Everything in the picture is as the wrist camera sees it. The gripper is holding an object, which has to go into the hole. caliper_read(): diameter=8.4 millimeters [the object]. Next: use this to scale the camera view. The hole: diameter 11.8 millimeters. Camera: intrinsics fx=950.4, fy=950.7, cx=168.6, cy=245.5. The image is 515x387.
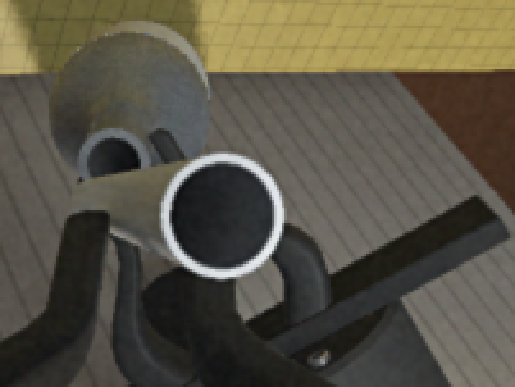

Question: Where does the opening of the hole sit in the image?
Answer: (114, 164)
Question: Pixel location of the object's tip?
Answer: (93, 200)
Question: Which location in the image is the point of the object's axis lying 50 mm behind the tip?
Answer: (119, 204)
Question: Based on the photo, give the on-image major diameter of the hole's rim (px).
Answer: 54 px
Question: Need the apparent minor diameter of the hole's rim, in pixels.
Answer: 52 px
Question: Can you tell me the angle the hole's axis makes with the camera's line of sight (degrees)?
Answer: 14.8 deg
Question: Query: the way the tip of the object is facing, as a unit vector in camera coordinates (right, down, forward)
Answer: [-0.15, -0.06, 0.99]
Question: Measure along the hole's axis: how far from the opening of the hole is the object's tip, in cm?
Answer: Can't tell exactly from nearly end-on: roughly 2.20 to 4.40 cm. A side view would settle it.
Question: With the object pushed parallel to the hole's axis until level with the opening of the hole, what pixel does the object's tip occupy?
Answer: (105, 165)
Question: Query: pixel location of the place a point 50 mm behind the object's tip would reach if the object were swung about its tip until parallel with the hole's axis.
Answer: (58, 300)
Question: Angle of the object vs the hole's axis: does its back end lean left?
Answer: No
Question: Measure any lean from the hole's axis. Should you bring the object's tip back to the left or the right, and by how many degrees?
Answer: The right, 10.1°
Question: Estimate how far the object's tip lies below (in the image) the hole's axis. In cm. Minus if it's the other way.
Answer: 0.03
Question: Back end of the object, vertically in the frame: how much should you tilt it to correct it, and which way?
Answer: 15.6°, down
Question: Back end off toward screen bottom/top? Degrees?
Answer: Toward screen top, 15.6°
